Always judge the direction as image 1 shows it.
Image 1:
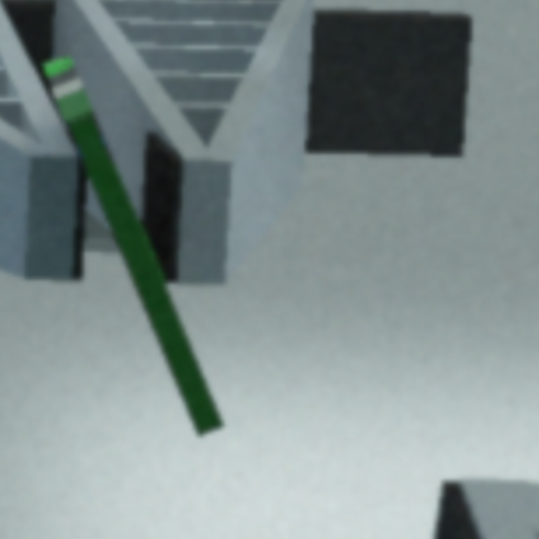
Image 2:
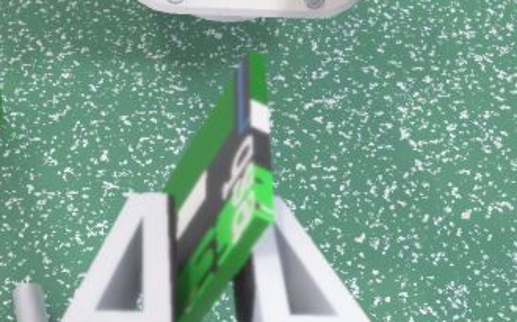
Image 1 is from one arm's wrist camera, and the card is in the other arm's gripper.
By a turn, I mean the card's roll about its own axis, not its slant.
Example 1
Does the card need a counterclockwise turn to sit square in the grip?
no
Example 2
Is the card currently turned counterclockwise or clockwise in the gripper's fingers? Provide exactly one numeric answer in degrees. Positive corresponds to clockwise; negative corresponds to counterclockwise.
-25
